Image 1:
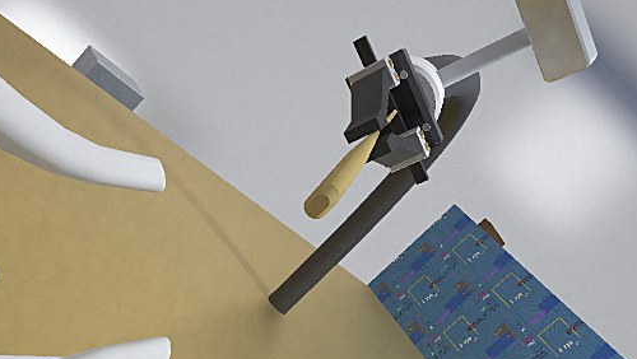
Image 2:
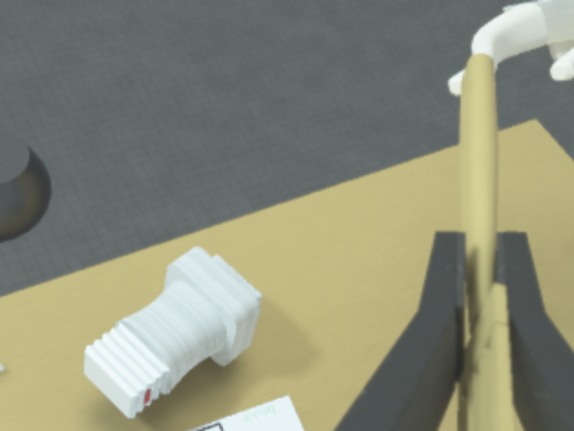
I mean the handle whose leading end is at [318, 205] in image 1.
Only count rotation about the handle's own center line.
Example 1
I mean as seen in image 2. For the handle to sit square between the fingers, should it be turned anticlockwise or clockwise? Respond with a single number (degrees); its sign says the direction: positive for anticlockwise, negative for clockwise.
19

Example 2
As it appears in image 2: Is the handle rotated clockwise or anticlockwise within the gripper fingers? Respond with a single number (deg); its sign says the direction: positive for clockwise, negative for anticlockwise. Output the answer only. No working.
19

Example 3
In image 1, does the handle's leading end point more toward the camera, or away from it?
Toward

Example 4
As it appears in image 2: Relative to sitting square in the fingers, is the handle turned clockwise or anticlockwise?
Clockwise

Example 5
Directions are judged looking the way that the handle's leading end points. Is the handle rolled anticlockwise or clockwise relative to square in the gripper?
Clockwise
